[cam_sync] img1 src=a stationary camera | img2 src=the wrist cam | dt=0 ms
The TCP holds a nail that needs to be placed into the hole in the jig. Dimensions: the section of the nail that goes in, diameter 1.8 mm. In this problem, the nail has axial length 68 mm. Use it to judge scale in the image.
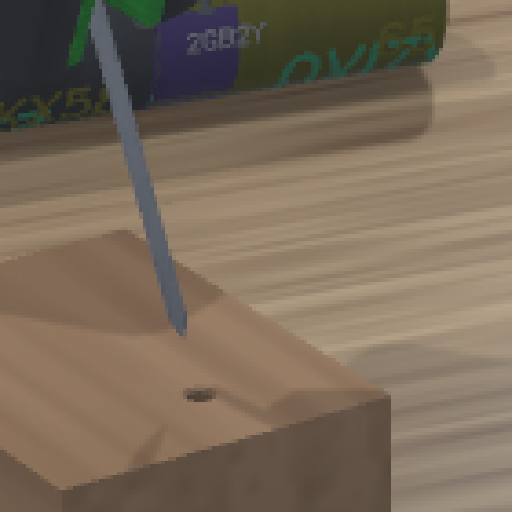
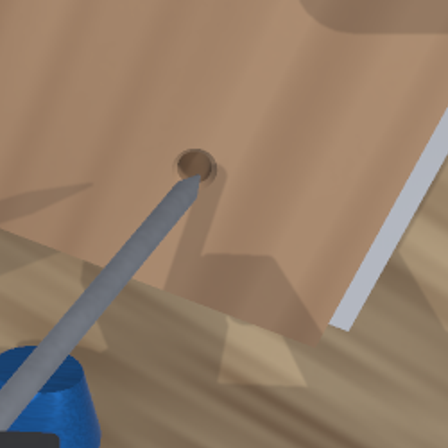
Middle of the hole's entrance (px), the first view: (199, 394)
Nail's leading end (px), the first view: (183, 337)
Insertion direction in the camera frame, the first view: [0.03, 0.96, 0.29]
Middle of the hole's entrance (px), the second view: (194, 169)
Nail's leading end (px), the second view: (198, 175)
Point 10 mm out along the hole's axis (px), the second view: (197, 228)
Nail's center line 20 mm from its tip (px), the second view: (91, 304)
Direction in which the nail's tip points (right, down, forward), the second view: [0.37, -0.56, 0.75]
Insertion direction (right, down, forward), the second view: [0.00, -0.58, 0.82]
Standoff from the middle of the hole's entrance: 5 mm
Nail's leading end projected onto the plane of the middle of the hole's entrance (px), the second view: (197, 145)
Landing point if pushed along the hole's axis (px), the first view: (183, 388)

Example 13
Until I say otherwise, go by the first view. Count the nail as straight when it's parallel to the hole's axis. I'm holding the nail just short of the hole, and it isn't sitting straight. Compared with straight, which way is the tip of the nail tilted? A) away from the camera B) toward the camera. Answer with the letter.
A

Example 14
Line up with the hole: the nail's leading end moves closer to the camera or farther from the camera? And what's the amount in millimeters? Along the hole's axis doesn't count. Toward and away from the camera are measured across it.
1 mm closer

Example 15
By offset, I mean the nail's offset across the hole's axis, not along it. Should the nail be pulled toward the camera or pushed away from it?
pulled

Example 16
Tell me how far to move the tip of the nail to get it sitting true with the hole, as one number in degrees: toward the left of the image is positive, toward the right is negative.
11°

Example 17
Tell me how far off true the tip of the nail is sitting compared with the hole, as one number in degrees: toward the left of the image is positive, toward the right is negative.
-11°
